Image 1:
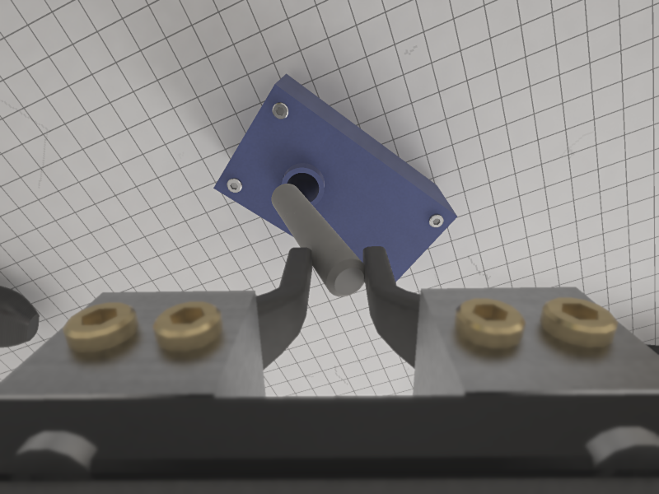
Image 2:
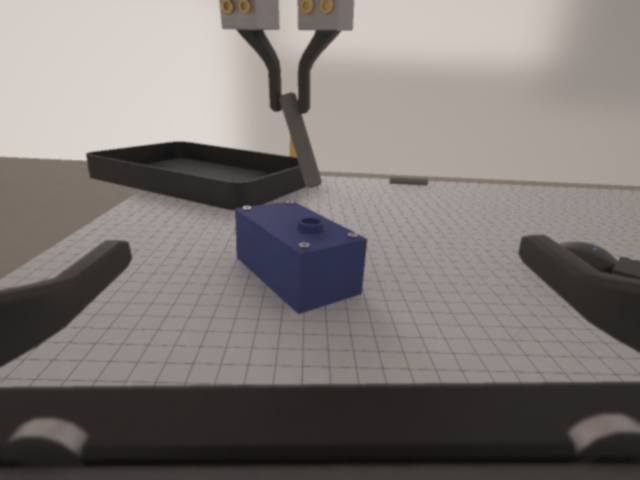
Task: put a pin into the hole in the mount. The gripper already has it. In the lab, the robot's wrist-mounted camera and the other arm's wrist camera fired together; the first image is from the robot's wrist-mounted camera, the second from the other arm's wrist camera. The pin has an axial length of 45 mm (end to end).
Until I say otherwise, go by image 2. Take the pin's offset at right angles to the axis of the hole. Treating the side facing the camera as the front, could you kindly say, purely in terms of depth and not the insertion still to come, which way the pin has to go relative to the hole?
Toward the back
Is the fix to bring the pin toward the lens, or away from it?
Away from the lens, 6 mm.
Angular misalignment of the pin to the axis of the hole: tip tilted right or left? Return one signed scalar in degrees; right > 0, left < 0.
20
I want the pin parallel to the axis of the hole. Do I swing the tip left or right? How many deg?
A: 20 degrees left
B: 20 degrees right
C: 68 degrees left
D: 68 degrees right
A
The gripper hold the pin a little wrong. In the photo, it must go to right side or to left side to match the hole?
Left side
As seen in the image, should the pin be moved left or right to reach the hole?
Left
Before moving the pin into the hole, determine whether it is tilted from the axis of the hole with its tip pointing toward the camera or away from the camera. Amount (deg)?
8 degrees toward
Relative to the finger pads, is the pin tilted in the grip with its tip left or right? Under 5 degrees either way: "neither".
Right
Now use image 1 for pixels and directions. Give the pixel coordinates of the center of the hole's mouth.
(302, 188)
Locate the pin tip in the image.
(285, 196)
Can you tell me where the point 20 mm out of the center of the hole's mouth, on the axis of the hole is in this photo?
(297, 213)
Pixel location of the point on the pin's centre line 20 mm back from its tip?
(307, 226)
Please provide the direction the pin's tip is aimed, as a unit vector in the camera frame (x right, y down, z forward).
[-0.36, -0.46, 0.81]
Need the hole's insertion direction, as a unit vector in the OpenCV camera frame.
[0.00, -0.49, 0.87]
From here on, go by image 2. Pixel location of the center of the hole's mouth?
(310, 221)
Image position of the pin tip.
(314, 186)
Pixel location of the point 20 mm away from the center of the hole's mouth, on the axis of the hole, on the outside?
(312, 184)
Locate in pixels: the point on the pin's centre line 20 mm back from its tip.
(302, 146)
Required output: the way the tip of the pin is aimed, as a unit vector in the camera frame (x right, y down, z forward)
[0.29, 0.93, 0.23]
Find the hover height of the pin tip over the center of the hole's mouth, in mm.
21
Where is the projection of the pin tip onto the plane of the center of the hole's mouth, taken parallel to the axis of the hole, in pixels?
(313, 225)
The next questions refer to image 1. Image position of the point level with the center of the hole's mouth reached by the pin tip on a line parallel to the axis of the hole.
(292, 173)
